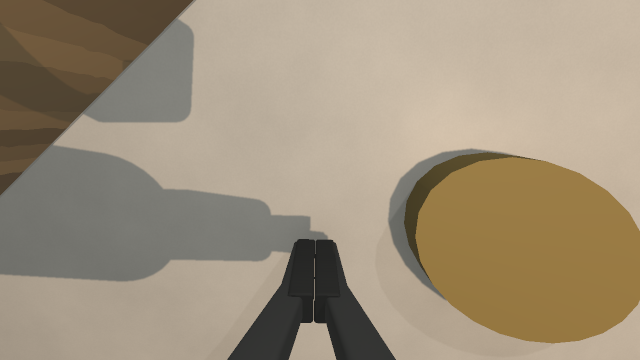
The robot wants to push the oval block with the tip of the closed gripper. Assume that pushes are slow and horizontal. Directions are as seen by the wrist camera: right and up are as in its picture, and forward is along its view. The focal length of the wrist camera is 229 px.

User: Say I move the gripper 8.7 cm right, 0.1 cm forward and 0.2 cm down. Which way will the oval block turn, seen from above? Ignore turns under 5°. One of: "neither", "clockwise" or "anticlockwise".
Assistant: neither

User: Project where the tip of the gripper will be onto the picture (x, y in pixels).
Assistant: (490, 253)

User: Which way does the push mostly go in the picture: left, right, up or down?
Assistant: right

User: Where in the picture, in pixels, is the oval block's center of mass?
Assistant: (522, 253)
